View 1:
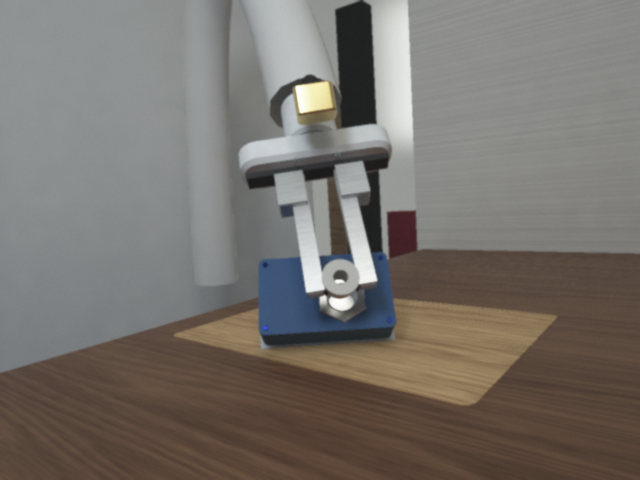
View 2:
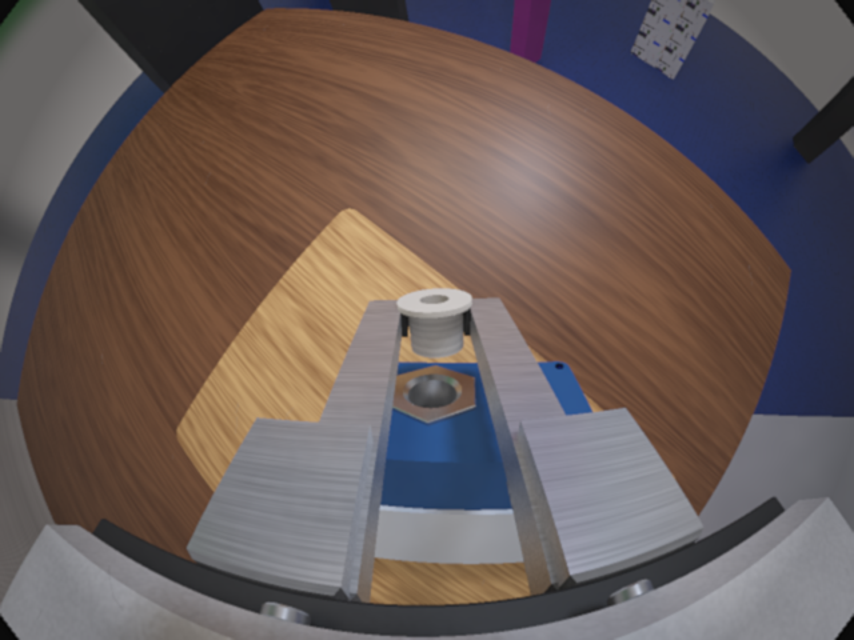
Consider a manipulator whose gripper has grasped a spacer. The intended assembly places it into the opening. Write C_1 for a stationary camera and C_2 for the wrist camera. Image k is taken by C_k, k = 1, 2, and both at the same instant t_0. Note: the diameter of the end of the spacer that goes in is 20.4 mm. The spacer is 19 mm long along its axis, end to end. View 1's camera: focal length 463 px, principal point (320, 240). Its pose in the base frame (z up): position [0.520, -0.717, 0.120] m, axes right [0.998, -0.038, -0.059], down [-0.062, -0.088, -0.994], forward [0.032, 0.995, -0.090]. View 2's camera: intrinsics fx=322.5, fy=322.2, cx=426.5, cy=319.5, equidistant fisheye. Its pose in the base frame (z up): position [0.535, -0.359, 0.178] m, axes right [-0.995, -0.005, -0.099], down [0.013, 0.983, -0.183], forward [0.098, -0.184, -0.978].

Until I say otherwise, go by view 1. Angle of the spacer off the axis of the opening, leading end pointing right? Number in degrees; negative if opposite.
-2

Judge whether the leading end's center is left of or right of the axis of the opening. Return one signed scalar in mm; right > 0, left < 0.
-2.7

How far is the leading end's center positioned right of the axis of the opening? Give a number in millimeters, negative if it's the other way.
-2.7

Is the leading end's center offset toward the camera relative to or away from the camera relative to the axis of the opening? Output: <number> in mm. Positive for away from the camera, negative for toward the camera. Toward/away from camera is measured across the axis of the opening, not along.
-0.3
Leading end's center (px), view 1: (339, 286)
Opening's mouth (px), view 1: (341, 297)
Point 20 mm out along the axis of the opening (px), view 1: (342, 287)
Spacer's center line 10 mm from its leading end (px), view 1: (339, 281)
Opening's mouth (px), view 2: (432, 389)
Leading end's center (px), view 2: (437, 345)
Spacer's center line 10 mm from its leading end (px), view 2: (435, 321)
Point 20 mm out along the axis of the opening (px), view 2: (430, 348)
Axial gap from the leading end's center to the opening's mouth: 21.4 mm
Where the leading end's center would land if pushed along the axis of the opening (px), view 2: (438, 390)
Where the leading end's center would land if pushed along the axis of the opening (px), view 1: (338, 297)

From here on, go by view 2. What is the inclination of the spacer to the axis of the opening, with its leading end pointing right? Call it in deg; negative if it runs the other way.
+2

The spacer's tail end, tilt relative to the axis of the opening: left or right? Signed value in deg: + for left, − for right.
+2
